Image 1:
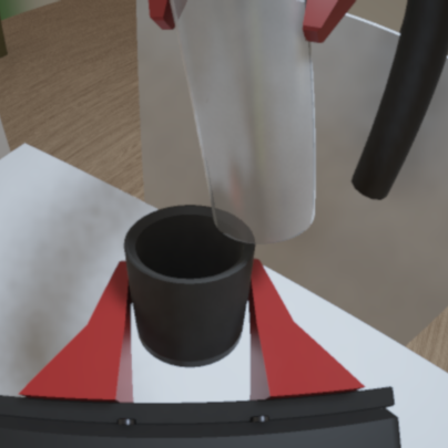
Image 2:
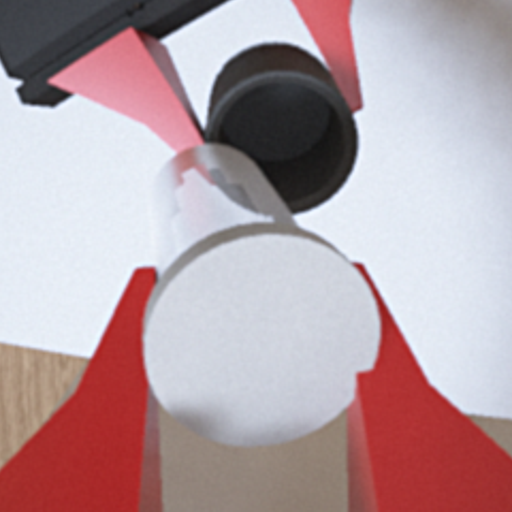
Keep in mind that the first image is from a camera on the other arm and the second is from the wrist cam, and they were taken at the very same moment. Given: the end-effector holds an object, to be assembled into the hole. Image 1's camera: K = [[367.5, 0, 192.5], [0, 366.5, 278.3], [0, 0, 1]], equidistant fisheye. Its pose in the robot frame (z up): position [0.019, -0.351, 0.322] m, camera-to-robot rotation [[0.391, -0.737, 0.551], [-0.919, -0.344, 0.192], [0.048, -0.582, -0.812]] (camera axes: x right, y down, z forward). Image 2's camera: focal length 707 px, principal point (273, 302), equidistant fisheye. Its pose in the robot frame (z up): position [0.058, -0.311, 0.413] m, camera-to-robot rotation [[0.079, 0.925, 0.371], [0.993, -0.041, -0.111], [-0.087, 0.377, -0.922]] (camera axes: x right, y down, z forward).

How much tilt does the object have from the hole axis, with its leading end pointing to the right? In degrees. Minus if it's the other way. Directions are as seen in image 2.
-8.5
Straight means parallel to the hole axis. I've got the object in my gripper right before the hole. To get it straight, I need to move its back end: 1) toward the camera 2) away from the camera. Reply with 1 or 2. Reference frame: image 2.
2
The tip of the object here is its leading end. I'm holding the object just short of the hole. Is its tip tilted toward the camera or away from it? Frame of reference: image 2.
Away from the camera.
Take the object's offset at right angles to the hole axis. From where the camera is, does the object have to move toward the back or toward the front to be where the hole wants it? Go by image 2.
front
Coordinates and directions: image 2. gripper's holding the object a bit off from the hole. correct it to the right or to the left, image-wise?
to the right
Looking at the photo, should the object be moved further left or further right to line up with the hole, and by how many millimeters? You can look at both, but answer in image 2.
Further right, 18 mm
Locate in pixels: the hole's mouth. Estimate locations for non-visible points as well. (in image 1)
(189, 237)
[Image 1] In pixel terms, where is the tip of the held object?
(264, 214)
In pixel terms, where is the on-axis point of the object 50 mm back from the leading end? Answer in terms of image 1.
(244, 33)
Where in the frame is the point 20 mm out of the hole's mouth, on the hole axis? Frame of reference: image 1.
(189, 175)
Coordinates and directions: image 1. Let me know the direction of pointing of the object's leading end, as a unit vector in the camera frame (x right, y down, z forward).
[0.18, 0.70, 0.69]
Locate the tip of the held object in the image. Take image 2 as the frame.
(208, 202)
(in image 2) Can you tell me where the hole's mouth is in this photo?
(281, 146)
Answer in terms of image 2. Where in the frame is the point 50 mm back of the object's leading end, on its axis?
(239, 283)
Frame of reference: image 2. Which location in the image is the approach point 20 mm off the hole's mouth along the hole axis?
(287, 177)
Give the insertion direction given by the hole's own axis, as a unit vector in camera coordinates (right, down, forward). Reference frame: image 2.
[-0.05, -0.53, 0.85]
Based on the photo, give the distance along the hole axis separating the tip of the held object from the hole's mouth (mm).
7 mm
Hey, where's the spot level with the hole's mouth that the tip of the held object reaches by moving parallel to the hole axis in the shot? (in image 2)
(208, 190)
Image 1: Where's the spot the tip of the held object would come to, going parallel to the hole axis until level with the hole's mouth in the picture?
(261, 235)
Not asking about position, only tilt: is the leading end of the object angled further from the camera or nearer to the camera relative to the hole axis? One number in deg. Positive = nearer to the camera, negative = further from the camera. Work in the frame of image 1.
-3.4
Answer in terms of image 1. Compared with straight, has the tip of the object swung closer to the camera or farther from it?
farther
